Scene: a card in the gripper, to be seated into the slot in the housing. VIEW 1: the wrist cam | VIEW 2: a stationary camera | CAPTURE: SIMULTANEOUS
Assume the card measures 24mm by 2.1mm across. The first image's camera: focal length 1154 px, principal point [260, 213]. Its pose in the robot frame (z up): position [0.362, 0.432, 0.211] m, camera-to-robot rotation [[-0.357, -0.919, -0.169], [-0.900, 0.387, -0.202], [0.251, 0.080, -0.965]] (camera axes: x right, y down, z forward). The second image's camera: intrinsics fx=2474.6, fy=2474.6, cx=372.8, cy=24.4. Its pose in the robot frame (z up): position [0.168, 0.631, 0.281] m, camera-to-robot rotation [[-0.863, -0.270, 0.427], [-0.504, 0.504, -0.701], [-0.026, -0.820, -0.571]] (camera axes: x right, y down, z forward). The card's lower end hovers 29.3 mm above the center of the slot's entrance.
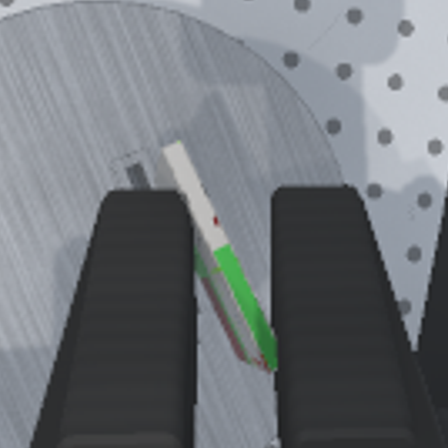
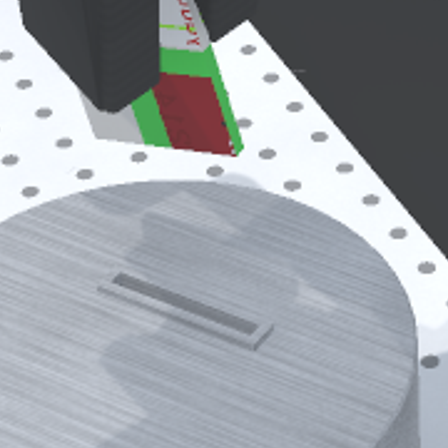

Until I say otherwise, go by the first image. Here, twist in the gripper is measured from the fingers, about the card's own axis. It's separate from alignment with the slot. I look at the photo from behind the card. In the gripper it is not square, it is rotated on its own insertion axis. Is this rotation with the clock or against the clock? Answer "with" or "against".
against

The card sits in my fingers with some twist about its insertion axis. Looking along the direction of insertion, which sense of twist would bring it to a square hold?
Clockwise

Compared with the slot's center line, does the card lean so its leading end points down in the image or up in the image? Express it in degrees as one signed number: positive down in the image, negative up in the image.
9

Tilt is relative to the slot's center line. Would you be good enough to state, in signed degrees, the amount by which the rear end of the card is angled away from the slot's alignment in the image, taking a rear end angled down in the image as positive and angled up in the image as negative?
-9°

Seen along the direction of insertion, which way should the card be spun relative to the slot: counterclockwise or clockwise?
It should be spun clockwise.

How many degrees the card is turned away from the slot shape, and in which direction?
3° counterclockwise

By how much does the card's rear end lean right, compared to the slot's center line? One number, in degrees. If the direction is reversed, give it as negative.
-8
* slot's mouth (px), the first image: [163, 241]
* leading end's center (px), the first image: [203, 266]
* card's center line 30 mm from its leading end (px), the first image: [223, 257]
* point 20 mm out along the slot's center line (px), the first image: [189, 257]
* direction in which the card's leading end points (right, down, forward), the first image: [-0.12, 0.08, 0.99]
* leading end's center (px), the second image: [169, 144]
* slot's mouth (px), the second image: [184, 303]
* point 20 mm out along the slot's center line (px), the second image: [174, 196]
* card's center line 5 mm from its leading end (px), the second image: [159, 115]
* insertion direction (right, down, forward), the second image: [0.03, 0.82, 0.57]
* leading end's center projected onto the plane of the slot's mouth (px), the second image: [183, 304]
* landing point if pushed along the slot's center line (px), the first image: [162, 241]

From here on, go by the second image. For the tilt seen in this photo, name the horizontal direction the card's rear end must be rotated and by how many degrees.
Right, 11°

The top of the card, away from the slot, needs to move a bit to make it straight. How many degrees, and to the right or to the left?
11° to the right
